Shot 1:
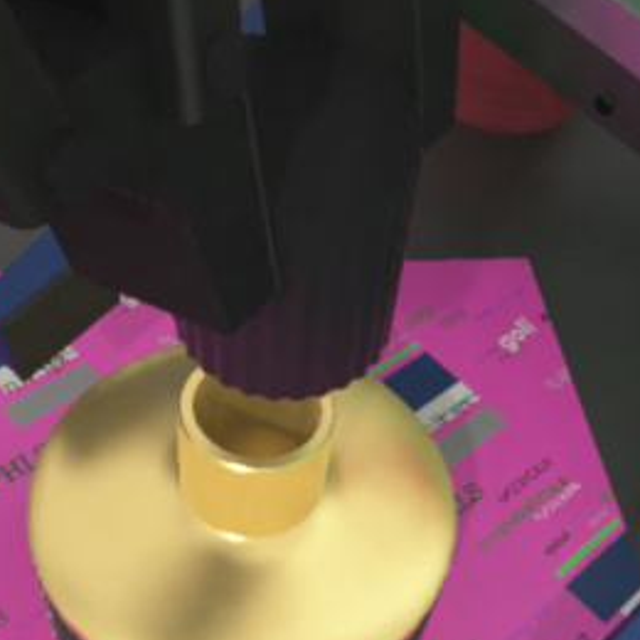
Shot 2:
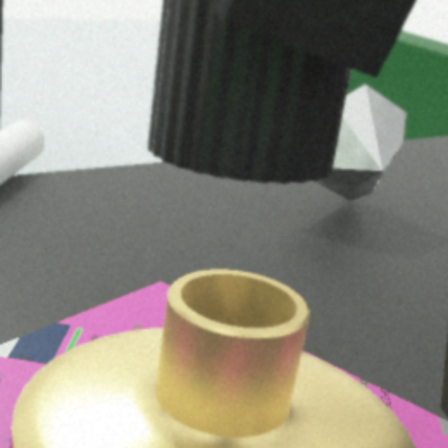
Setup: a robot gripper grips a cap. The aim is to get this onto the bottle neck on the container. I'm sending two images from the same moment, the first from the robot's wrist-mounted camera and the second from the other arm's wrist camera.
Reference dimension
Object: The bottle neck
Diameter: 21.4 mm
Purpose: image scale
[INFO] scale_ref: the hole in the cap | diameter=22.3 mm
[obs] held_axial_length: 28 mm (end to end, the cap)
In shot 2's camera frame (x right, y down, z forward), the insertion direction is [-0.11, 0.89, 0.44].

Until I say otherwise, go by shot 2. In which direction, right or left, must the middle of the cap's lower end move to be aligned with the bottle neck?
Right
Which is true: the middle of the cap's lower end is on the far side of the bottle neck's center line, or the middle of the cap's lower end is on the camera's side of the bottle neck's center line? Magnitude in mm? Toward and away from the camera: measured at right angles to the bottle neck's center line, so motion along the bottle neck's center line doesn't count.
0.0 mm
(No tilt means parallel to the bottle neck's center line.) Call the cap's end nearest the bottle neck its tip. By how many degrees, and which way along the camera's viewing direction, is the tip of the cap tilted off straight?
4° toward the camera
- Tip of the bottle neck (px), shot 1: [258, 406]
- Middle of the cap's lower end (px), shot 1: [284, 311]
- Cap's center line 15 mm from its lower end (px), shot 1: [287, 221]
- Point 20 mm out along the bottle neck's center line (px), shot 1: [265, 305]
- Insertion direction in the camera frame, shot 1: [-0.19, 0.54, 0.82]
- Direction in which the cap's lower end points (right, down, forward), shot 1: [-0.16, 0.50, 0.85]
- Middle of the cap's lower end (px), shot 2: [239, 157]
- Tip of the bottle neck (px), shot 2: [238, 299]
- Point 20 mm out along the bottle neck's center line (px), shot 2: [260, 172]
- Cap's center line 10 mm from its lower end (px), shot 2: [249, 84]
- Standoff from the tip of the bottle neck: 21.7 mm
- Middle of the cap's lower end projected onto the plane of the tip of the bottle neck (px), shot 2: [217, 296]
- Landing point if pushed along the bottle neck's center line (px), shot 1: [273, 420]
